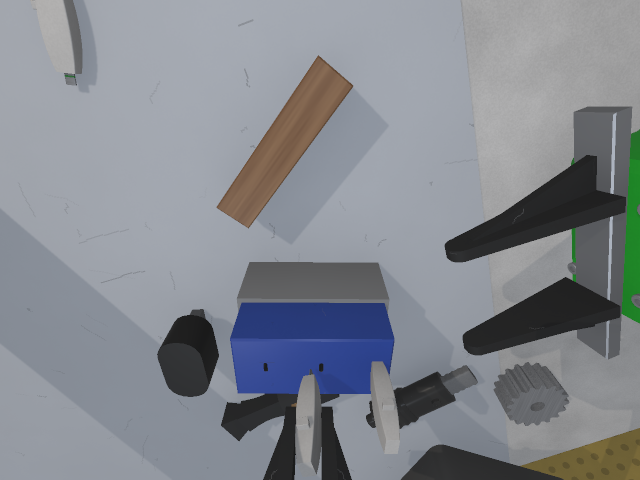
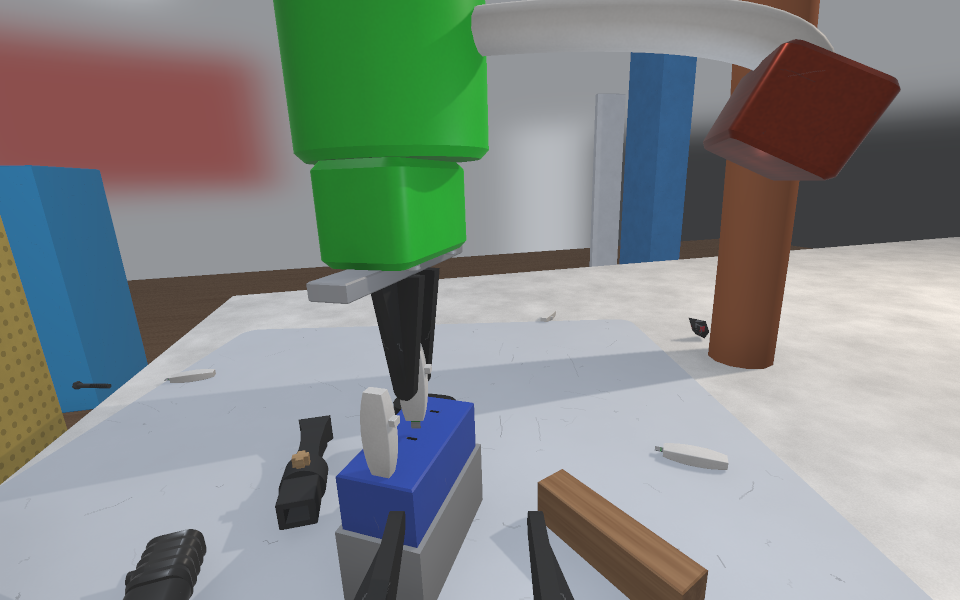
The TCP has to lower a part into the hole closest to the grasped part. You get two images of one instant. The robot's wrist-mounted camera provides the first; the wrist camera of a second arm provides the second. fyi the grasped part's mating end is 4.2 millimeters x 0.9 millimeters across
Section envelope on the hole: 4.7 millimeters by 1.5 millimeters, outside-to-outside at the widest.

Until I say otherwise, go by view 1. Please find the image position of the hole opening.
[321, 367]
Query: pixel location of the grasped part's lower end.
[311, 372]
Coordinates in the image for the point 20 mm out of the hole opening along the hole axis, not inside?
[321, 410]
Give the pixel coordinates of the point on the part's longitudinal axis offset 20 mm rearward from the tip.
[309, 416]
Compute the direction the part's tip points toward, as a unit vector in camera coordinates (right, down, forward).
[0.02, -0.45, 0.89]
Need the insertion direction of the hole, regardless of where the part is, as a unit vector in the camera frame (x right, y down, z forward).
[-0.01, -0.45, 0.89]
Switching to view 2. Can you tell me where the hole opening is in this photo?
[411, 438]
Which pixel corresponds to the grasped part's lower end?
[416, 427]
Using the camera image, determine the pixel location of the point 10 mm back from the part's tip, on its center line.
[414, 406]
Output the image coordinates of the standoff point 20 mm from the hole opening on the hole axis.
[408, 395]
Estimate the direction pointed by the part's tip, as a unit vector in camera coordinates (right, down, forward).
[0.02, 0.97, 0.24]
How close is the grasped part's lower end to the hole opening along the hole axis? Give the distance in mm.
2.7 mm
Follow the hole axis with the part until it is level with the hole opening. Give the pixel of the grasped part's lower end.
[416, 433]
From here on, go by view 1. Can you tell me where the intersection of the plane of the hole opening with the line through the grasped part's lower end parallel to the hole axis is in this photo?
[311, 367]
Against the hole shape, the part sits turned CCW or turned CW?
CCW
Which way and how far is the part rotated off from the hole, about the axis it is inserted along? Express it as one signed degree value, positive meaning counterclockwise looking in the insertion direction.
+14.8°
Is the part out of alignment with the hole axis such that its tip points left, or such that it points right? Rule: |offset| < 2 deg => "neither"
neither
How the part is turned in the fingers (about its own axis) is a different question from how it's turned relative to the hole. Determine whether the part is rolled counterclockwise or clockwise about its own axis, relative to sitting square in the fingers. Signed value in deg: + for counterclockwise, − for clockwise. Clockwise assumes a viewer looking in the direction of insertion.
14.8
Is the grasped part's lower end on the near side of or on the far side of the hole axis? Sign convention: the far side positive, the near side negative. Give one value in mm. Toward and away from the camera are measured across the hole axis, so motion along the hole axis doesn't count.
-0.2
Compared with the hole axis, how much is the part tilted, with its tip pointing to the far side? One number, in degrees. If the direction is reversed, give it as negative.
0.0
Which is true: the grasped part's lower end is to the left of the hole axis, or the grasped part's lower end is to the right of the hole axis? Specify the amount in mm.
4.0 mm left
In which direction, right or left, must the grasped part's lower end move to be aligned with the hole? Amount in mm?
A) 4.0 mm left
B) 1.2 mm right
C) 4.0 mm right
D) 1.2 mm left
C
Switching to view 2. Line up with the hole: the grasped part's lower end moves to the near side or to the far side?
near side
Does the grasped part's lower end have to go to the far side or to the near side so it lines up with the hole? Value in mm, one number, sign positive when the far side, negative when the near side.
-3.5
